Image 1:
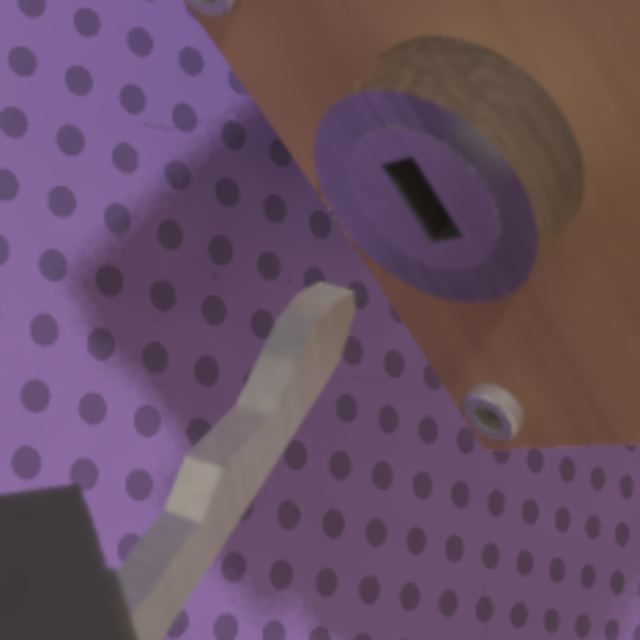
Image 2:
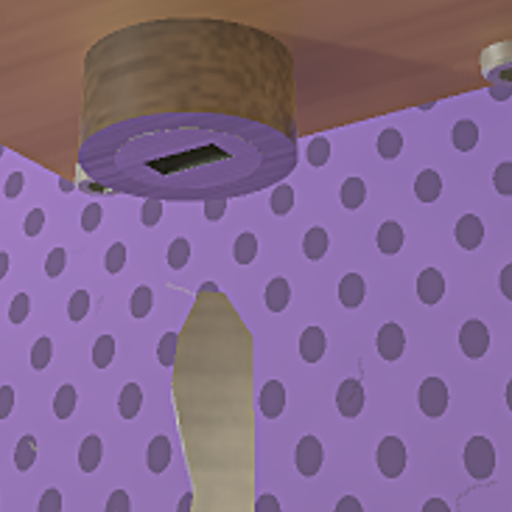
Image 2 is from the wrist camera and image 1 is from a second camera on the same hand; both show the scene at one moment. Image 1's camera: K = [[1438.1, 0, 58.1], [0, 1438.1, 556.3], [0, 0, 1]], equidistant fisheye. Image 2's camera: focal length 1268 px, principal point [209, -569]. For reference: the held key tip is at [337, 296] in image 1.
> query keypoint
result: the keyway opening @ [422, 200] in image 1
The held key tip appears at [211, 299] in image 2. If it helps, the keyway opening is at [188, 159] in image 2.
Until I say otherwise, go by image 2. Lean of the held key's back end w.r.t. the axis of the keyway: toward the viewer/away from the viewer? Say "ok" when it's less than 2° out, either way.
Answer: Toward
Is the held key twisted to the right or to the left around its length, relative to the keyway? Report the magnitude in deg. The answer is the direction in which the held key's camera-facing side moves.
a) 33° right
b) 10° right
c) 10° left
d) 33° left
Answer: a
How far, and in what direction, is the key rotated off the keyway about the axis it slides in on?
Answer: 33 degrees clockwise
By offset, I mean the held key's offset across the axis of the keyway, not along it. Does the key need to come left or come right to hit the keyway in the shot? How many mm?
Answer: Left, 1.9 mm
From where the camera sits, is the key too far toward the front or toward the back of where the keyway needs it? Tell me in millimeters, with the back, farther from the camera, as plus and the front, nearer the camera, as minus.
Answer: +1.2 mm
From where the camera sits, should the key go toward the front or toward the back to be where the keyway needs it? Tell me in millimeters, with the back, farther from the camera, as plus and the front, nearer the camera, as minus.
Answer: -1.2 mm
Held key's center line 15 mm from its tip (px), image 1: [237, 448]
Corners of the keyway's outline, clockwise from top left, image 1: [381, 164], [412, 155], [463, 236], [431, 242]
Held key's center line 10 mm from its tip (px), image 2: [209, 454]
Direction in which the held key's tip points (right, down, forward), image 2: [0.01, -0.53, 0.85]
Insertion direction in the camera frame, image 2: [-0.01, -0.64, 0.77]
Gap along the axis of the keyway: 9.7 mm
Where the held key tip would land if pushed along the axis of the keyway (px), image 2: [210, 165]
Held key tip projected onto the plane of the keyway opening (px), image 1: [408, 214]
